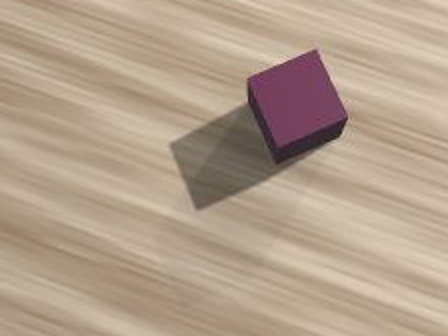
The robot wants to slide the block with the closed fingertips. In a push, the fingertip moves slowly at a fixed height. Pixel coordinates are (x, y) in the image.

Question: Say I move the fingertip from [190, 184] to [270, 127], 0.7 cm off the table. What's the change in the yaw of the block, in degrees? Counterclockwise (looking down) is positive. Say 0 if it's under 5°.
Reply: 0
